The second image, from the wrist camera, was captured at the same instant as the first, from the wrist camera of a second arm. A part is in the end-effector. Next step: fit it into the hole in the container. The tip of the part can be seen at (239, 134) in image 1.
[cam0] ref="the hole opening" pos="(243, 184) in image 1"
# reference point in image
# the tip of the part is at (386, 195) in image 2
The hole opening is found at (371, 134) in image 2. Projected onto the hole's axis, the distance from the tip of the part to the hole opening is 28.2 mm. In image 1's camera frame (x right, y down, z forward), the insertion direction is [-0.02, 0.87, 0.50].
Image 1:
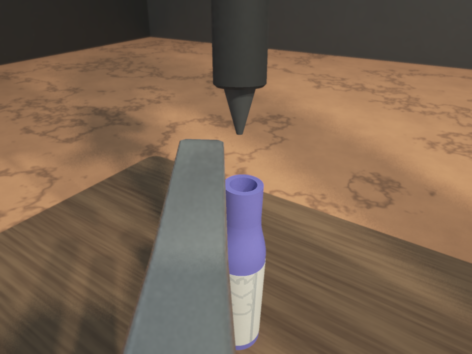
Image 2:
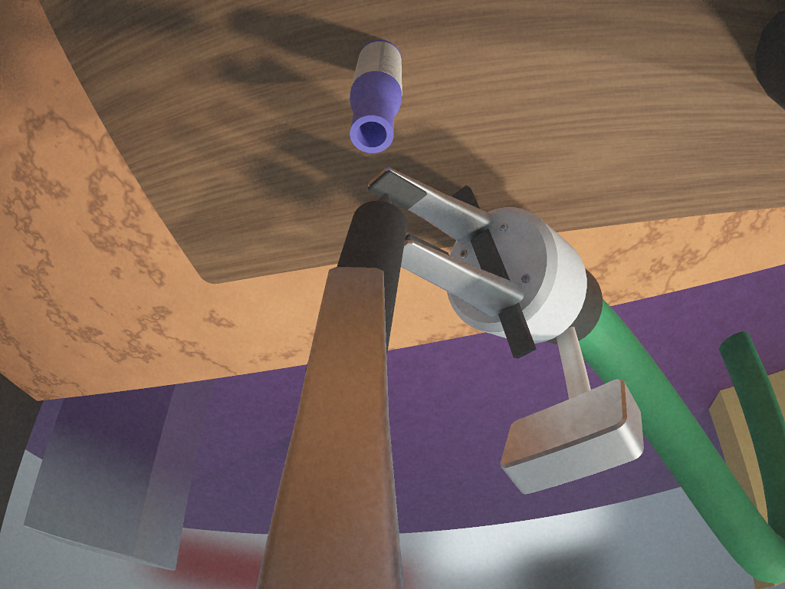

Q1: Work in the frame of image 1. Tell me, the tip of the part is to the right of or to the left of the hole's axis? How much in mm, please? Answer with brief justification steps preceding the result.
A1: Tip at (239, 134), hole at (243, 184)
Gap along the axis ≈ 28.2 mm
Pushed straight in, it lands at (237, 199)
Its miss has a component of 5.5 px left
Scale that way ≈ 2.41 px/mm
Offset = 5.5 / 2.41 = 2.3 mm
=> Left, 2.3 mm
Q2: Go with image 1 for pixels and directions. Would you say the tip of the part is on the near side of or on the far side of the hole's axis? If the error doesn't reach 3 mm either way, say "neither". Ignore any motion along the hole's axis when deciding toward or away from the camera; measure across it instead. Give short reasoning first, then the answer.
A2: Image 1: tip at (239, 134), hole at (243, 184)
Image 2: tip at (386, 195), hole at (371, 134)
Let g be the gap along the axis, d the offset away from image 1's camera, and s the offset to the right in image 1
s ≈ -2.3 mm
In image 1 it looks 18.0 mm out along the axis: 0.86 g + 0.52 d = 18.0
In image 2 it looks 21.6 mm out along the axis: 0.47 g - 0.58 d - 0.67 s = 21.6
Solving: g = 28.1 mm, d = -11.8 mm
=> Near side
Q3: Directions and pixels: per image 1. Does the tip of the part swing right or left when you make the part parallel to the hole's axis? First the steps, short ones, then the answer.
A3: Tip at (239, 134)
30 mm back along its center line: (239, 44)
If it were straight, that would be at (242, 45)
The difference has a component of 2.7 px left
At about 3.12 px/mm, that's 2.7 / 3.12 = 0.9 mm
Its tail end leans asin(0.9 / 30) = 2° that way, so its tip points right
=> Left
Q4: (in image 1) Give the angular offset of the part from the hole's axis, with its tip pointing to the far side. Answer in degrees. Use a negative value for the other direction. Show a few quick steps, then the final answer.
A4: If it were straight, the part would be seen about 67° from end-on
It's seen about 74° from end-on
Its tail end leans 74 - 67 = 7° to the far side, so its tip points to the near side
=> -7
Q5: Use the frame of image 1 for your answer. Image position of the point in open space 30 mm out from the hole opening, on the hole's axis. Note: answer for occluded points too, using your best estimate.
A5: (246, 118)
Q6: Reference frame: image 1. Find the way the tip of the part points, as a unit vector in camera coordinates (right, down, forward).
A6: [0.01, 0.92, 0.39]
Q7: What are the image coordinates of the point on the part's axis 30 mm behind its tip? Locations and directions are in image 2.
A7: (374, 246)
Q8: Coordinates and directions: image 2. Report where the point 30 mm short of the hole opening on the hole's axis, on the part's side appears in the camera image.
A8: (367, 175)
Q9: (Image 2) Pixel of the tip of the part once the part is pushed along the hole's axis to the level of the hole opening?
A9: (387, 156)
